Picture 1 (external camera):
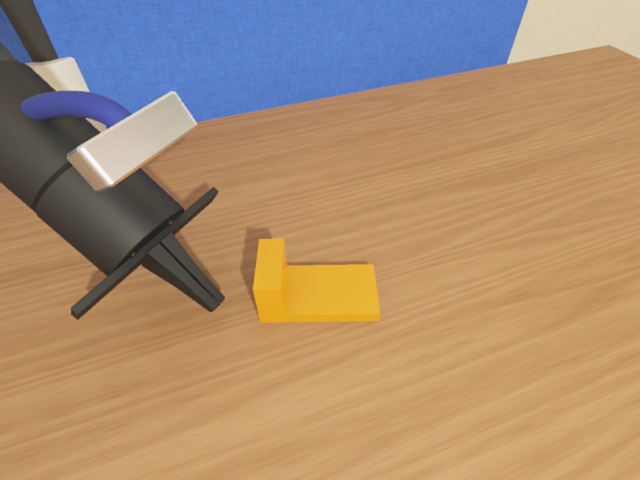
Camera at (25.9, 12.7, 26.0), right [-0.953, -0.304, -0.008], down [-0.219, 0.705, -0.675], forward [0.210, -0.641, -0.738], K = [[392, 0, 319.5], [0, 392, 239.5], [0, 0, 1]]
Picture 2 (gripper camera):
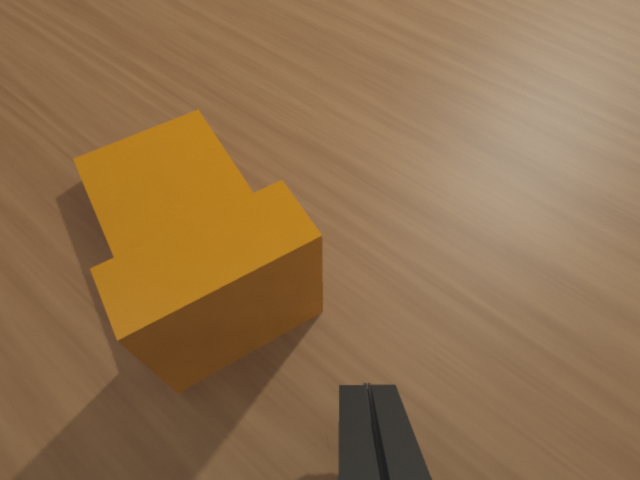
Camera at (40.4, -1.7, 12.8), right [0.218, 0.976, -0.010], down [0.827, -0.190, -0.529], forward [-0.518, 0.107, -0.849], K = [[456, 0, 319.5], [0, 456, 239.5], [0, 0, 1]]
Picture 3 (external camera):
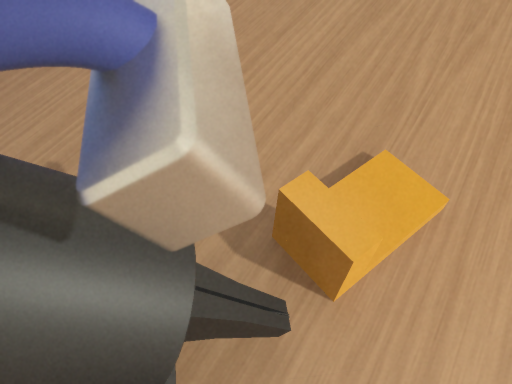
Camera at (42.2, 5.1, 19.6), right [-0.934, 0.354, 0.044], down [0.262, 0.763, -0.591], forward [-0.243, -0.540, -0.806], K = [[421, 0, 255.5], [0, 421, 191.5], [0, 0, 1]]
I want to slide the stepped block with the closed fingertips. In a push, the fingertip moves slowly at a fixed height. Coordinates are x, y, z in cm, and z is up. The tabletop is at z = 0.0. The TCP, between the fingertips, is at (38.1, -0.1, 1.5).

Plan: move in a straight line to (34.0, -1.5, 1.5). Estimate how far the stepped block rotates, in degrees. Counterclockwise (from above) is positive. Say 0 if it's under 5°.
11
